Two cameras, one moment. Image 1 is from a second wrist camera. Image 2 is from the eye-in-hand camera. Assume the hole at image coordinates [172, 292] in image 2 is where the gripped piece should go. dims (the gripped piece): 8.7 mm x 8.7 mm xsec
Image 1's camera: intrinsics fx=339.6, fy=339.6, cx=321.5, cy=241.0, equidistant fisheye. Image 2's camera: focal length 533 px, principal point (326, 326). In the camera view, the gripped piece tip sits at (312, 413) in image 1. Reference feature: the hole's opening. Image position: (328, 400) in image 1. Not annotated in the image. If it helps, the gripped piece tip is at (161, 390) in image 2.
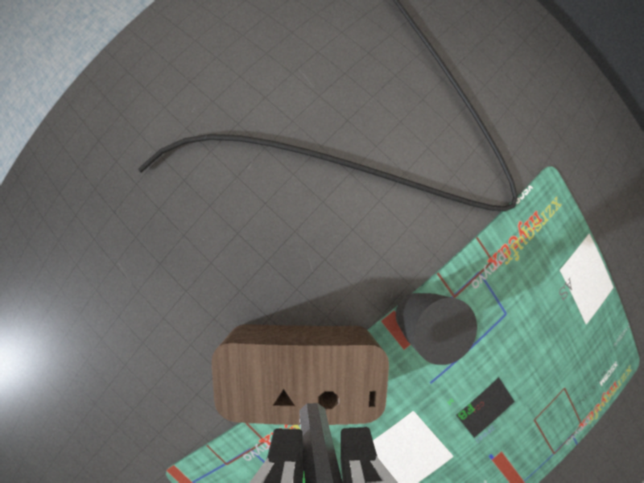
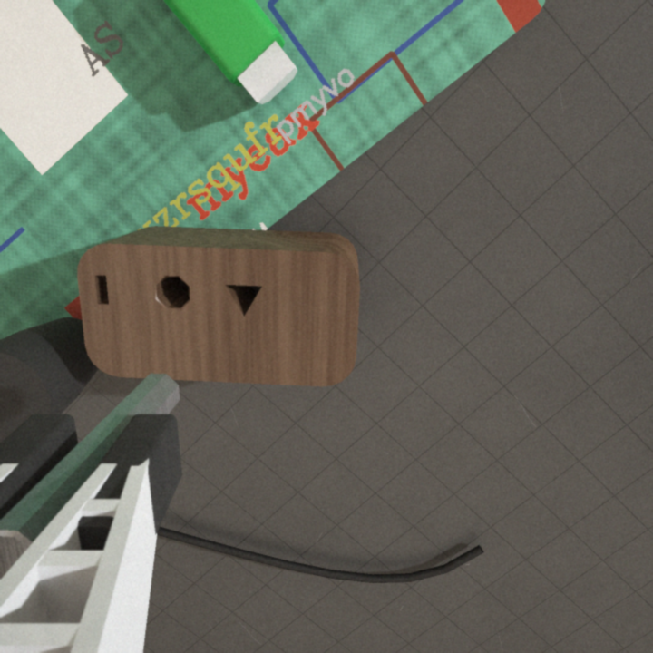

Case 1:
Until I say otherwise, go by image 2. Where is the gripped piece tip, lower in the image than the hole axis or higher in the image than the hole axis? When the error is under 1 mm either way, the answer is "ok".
Lower
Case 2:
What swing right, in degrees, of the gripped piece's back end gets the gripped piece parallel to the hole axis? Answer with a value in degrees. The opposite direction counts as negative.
2
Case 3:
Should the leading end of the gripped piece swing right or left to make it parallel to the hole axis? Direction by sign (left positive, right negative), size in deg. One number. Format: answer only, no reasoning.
2
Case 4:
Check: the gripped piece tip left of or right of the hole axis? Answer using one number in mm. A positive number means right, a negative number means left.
8.0
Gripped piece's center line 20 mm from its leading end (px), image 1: (317, 444)
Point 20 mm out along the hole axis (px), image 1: (332, 421)
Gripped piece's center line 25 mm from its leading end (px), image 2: (108, 448)
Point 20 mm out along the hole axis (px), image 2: (147, 312)
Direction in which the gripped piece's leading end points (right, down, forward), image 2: [0.08, -0.30, 0.95]
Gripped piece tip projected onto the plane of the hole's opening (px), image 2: (203, 337)
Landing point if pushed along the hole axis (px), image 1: (310, 375)
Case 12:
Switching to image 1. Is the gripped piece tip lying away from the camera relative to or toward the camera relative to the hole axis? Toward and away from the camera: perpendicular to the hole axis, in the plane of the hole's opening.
Toward
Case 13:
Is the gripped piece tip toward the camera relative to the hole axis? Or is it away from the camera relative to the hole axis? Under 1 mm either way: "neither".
Toward
